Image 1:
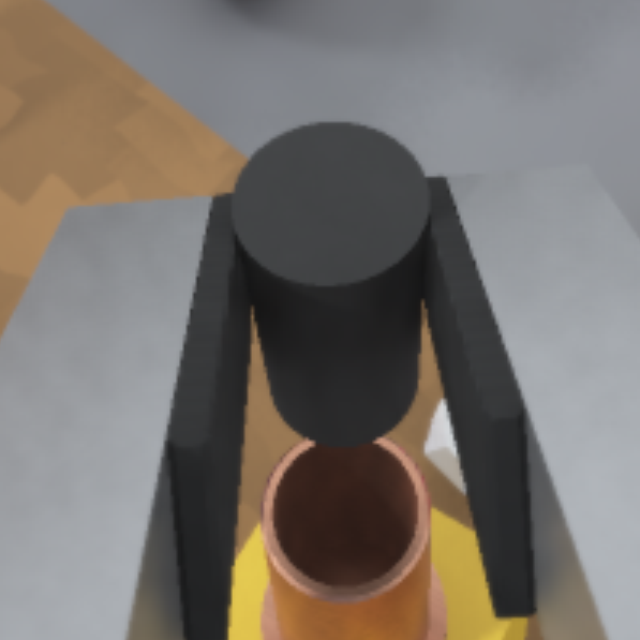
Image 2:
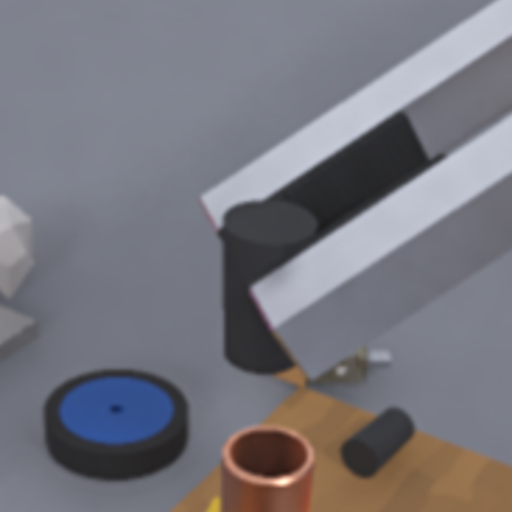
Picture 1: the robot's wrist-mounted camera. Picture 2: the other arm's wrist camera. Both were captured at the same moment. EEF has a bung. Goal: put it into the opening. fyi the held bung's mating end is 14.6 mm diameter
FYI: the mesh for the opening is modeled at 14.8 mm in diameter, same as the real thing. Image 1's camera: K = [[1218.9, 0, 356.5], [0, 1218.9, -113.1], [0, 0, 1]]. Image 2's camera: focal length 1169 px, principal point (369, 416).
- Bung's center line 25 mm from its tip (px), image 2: (269, 225)
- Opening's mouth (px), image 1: (345, 508)
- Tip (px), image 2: (262, 352)
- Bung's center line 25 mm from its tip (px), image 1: (330, 204)
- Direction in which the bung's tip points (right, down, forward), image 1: [0.03, 0.78, 0.63]
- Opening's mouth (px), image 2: (268, 452)

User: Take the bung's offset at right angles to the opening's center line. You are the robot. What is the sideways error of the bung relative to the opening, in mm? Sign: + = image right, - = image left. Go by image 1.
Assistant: +1 mm
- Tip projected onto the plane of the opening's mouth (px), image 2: (256, 451)

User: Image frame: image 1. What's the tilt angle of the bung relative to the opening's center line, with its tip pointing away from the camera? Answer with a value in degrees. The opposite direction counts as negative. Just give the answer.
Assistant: 0

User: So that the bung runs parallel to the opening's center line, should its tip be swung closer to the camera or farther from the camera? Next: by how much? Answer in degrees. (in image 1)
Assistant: 0°

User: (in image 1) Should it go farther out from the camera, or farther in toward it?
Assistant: Farther in toward the camera, 2 mm.

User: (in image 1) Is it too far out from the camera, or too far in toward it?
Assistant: Too far out from the camera, 2 mm.
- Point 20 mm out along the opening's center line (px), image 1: (337, 408)
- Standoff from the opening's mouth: 22 mm

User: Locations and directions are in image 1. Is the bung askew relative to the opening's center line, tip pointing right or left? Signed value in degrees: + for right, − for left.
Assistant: 0
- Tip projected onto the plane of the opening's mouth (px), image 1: (352, 486)
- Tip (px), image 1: (343, 373)
